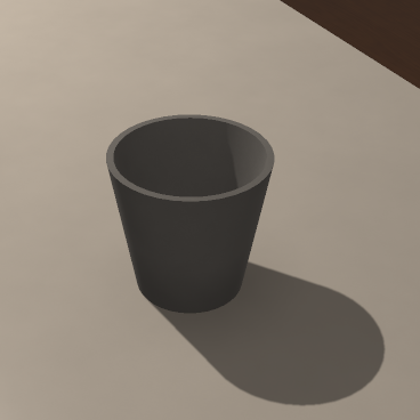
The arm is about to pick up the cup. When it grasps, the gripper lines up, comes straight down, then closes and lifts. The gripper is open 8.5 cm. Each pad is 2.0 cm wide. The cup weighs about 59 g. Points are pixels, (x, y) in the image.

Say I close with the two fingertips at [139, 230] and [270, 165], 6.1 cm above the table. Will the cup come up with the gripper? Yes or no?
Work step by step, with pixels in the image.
Way in: clear.
The fingers overlap it by 1.6 cm from their tips.
Width at the pads: 7.6 cm
Once gripped, the pads press on it about 20° from head-on.
Weight: about 59 g
Center of mass: [189, 224], 1.5 cm horizontally from the middle of where it's gripped
The pads can hold that.
Answer: Yes
